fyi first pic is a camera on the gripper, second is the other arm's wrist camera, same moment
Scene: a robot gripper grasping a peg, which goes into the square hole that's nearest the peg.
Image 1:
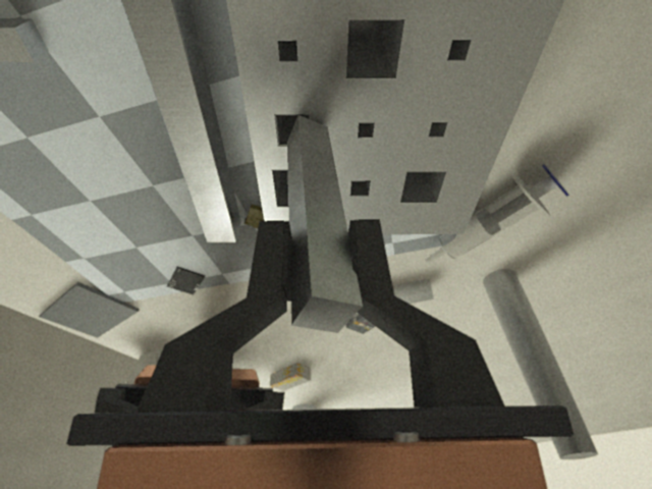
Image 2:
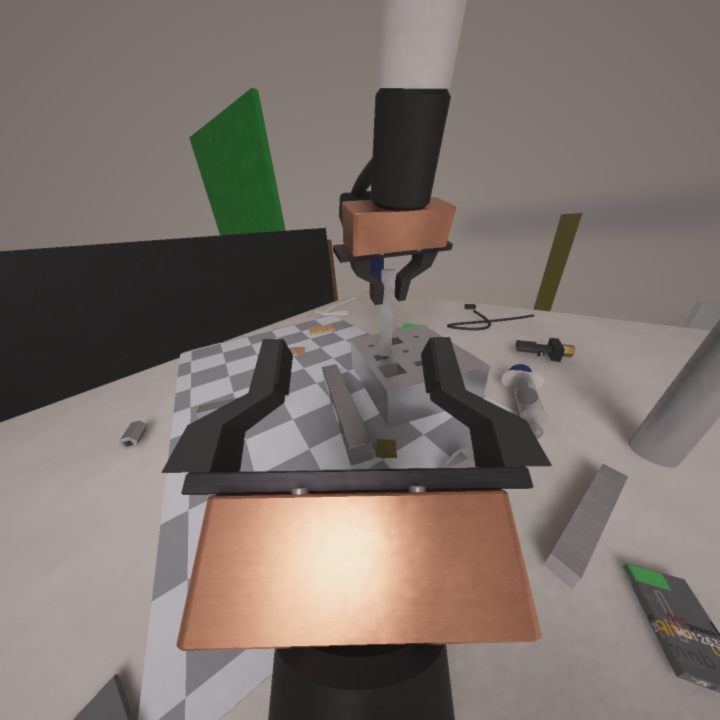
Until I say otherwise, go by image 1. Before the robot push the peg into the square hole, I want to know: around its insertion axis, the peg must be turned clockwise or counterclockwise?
Counterclockwise

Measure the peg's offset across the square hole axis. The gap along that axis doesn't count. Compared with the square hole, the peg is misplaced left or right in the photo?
Right

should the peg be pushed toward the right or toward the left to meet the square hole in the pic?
toward the left

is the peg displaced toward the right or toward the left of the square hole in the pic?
toward the right

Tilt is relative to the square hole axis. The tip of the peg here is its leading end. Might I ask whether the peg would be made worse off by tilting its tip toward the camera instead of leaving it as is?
No

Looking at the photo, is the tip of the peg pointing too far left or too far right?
It's pointing too far left.

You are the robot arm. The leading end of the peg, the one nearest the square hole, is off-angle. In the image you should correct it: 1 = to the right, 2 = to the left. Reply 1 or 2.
1

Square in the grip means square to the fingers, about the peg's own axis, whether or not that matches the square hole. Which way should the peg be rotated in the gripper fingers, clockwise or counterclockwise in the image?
Counterclockwise

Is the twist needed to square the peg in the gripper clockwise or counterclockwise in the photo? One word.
counterclockwise
